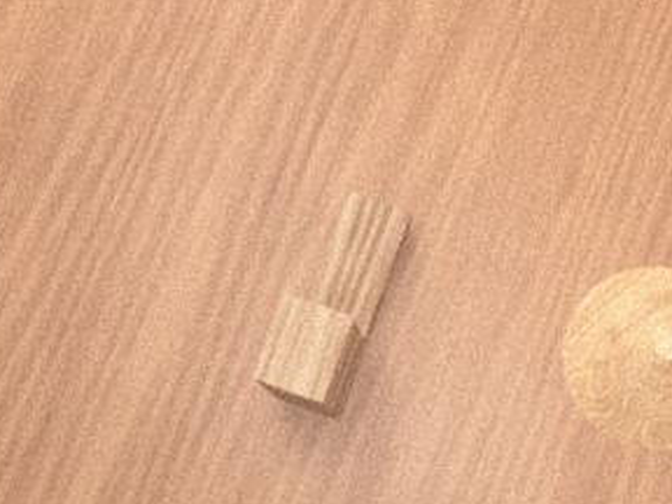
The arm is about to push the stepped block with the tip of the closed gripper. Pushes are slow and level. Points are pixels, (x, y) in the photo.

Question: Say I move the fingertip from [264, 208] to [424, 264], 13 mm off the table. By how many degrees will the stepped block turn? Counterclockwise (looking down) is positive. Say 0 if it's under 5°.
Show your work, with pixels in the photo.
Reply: In the photo, it goes mostly right.
The center of mass is at [327, 332]. Projected to the push's height, it's at [330, 336].
The push's line passes above the center of mass.
Pushing right, above the center of mass, turns it clockwise.
Answer: -45
